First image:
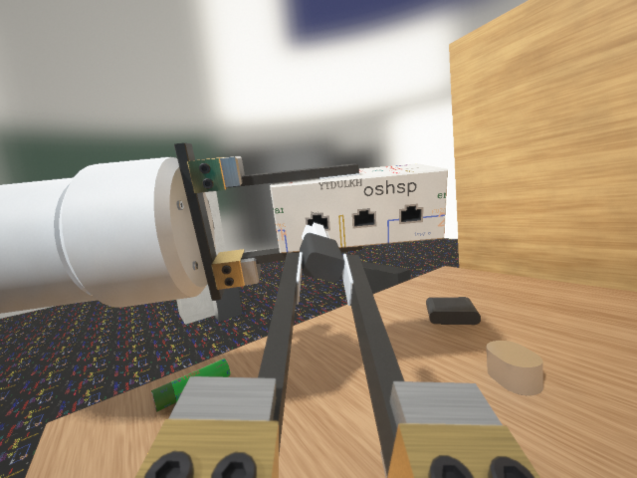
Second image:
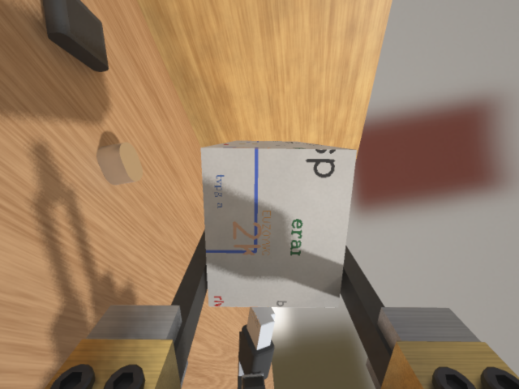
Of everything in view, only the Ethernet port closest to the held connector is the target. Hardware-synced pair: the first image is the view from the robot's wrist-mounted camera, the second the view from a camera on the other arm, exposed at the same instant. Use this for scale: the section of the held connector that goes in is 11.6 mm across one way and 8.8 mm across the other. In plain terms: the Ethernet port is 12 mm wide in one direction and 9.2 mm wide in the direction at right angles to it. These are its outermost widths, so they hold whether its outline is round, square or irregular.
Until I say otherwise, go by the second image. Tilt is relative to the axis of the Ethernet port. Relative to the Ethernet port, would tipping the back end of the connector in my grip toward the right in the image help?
Yes
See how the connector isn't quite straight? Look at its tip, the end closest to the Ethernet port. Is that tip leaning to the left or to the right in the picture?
Right
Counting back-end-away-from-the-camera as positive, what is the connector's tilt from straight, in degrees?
6 degrees
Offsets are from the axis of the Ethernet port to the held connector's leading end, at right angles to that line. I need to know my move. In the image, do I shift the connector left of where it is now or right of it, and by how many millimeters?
Left of it, 1.3 mm
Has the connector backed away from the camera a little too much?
No
